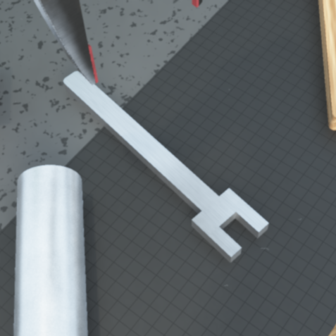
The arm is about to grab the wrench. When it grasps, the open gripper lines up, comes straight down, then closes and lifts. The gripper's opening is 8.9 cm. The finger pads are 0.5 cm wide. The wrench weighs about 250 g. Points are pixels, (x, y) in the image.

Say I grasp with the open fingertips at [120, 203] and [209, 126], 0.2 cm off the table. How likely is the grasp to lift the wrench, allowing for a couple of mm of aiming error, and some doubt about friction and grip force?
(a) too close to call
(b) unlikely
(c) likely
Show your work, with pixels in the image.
Way in: clear.
The fingers overlap it by 0.7 cm from their tips.
Width at the pads: 1.5 cm
Once gripped, the pads press on it head-on.
Weight: about 250 g
Center of mass: [160, 161], 0.3 cm horizontally from the middle of where it's gripped
The pads can hold that.
Answer: c
